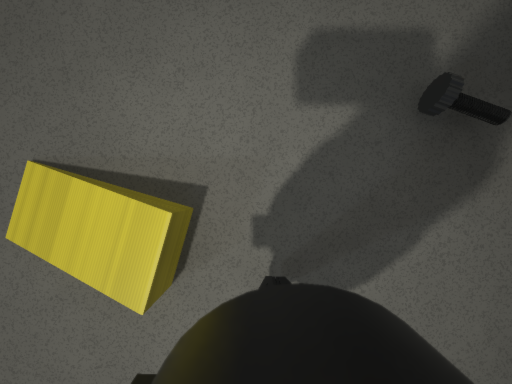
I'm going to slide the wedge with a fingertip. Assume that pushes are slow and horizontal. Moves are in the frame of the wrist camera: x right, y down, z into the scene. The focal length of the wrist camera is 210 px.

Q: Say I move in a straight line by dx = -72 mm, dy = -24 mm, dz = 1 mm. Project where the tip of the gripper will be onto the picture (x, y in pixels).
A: [165, 247]

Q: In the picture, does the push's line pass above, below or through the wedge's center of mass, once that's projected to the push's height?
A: Through it

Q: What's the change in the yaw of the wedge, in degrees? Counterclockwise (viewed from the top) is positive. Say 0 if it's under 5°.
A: 0
